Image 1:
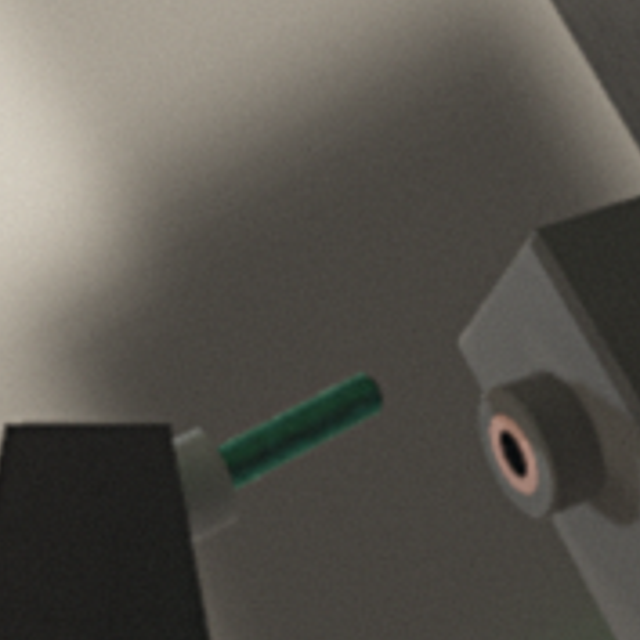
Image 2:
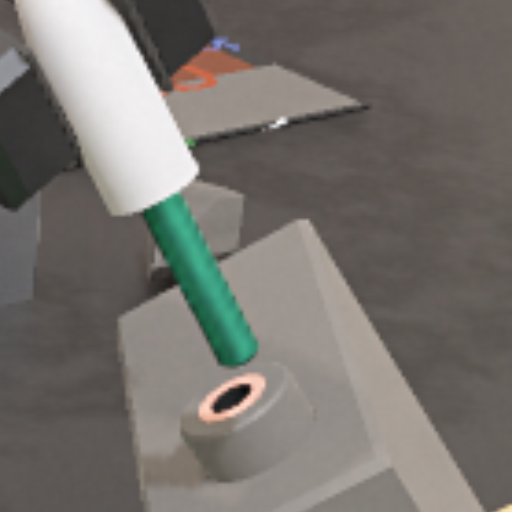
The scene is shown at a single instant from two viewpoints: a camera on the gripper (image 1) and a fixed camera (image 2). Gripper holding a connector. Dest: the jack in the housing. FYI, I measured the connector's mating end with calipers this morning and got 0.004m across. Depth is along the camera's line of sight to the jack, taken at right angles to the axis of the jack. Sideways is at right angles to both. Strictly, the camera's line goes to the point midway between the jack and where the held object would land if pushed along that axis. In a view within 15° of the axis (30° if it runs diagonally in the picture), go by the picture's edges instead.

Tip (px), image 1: [375, 389]
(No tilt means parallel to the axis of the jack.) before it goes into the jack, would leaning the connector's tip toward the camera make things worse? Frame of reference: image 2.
yes
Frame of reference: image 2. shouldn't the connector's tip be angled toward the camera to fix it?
no
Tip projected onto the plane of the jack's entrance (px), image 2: [284, 427]
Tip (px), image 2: [242, 360]
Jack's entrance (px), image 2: [231, 398]
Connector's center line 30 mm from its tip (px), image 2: [93, 73]
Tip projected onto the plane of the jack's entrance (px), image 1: [444, 365]
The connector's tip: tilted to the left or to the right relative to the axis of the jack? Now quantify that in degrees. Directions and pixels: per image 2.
Left, 4°
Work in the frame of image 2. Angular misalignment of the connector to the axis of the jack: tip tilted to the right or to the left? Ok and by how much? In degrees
Left, 4°
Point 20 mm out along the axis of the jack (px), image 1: [325, 527]
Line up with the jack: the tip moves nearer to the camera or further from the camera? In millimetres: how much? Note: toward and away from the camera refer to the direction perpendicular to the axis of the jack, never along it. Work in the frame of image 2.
Further, 11.1 mm
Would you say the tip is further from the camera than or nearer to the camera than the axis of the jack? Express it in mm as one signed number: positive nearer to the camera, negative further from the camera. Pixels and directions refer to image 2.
+11.1
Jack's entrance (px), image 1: [513, 453]
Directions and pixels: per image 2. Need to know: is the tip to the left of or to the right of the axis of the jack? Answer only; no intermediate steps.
Right
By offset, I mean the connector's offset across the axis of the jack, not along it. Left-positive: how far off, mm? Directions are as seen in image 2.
-2.7 mm
